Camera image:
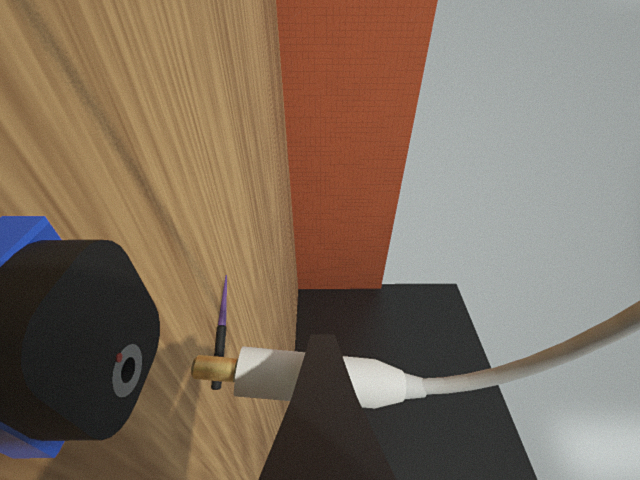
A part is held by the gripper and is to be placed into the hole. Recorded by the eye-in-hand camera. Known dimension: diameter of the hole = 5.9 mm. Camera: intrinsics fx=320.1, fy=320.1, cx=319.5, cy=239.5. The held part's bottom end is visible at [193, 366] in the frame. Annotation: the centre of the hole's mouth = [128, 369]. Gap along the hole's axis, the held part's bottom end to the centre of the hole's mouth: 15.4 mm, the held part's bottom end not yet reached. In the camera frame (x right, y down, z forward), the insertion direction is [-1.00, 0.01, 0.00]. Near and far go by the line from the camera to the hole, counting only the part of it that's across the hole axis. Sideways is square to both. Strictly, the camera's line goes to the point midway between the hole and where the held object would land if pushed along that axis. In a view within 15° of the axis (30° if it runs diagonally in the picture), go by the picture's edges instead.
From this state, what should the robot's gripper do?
Tilt the part's tail end 5° toward the top of the picture and 7° toward the viewer, pivoting on its leading end. Shift the part 0.7 mm toward the bottom of the picture and 0.6 mm toward the viewer. Then guide it straight in.

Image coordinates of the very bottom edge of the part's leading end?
[191, 374]

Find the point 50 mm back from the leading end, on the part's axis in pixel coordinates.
[392, 384]

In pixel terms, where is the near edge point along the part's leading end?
[191, 366]

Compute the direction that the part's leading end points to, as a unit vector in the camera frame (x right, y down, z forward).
[-0.99, -0.13, -0.08]

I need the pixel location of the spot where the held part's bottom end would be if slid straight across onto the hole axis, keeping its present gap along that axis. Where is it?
[192, 369]

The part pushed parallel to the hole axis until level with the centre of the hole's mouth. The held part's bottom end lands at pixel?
[130, 366]
